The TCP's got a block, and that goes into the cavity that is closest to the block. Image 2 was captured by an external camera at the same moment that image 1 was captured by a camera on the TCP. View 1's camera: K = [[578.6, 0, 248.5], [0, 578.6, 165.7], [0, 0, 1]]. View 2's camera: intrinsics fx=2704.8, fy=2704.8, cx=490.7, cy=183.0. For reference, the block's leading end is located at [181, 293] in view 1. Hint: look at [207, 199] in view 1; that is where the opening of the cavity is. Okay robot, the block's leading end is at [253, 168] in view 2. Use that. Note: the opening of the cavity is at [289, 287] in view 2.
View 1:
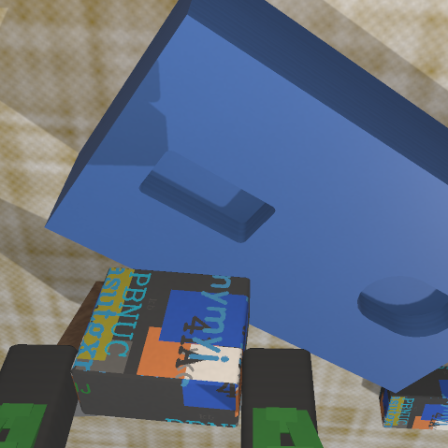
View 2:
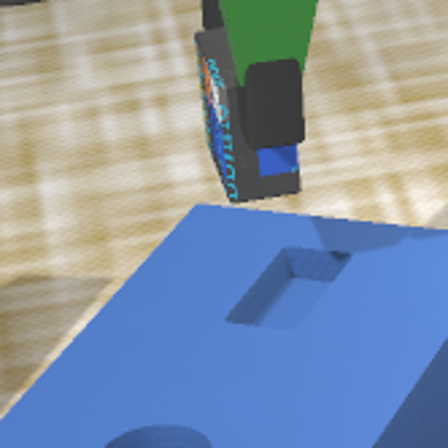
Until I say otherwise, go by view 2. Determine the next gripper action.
Tilt the block's tail end 2 degrees to the near side, pivoting on its leading end. Roll it 34 degrees clockwise, as seen from its tail end. Shift the block 3 mm right and 2 mm to the near side. Then push it straight in.

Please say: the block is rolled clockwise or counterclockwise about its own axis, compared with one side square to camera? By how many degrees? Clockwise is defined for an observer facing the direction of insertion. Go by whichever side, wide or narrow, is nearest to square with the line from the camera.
counterclockwise, 7 degrees
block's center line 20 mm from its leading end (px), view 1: [156, 401]
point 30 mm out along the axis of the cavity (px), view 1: [186, 327]
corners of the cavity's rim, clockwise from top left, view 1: [168, 148], [278, 209], [241, 244], [136, 189]
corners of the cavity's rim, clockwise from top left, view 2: [284, 245], [355, 253], [294, 330], [222, 321]
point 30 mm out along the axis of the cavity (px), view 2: [268, 121]
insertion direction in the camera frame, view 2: [0.08, 0.88, 0.47]
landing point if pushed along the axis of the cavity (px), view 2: [268, 283]
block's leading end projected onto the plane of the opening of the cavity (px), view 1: [196, 210]

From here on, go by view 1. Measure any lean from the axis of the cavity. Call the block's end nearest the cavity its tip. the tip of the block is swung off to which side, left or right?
right

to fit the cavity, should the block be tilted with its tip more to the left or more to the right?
left
